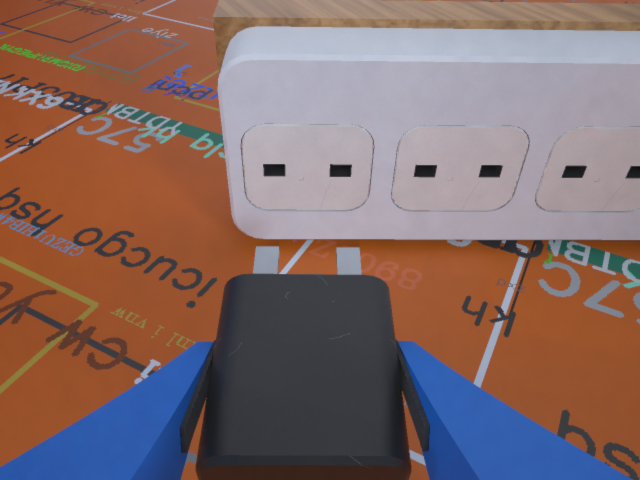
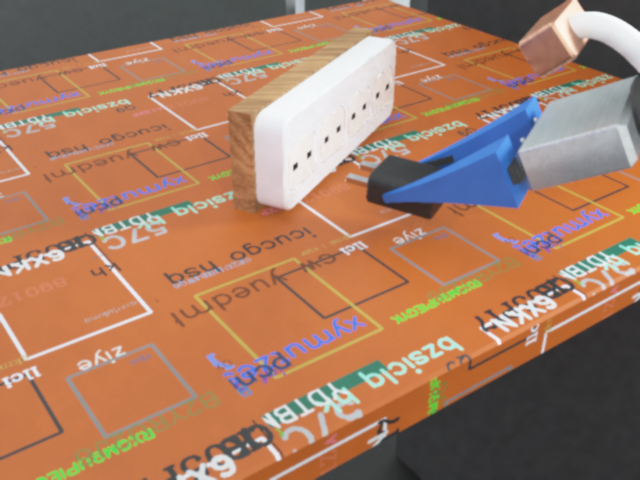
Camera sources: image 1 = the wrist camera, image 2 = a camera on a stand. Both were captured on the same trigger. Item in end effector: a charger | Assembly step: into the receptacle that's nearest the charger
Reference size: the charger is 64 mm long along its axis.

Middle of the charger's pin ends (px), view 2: [354, 171]
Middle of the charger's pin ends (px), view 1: [307, 250]
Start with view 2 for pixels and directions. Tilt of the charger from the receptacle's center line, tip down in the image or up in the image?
Up
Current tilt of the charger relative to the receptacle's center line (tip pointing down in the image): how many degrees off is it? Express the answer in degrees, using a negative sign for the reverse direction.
-3.0
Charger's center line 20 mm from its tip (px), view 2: [380, 178]
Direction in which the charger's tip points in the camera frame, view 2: [-0.89, -0.28, 0.35]
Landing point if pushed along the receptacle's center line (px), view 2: [302, 159]
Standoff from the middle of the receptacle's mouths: 40.0 mm
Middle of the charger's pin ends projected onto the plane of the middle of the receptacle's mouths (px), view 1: [307, 169]
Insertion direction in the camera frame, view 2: [-0.90, -0.23, 0.37]
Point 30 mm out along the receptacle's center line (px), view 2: [340, 168]
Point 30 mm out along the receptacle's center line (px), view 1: [307, 228]
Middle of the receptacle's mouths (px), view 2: [302, 160]
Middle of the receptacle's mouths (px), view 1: [307, 170]
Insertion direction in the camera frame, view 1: [-0.02, -0.66, 0.75]
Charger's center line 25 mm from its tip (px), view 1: [306, 323]
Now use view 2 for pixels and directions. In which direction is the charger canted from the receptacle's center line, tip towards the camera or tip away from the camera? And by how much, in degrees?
0.8° towards
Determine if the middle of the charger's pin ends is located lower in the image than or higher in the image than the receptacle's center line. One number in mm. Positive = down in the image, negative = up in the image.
-0.3
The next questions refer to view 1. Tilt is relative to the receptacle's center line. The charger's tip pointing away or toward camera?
toward
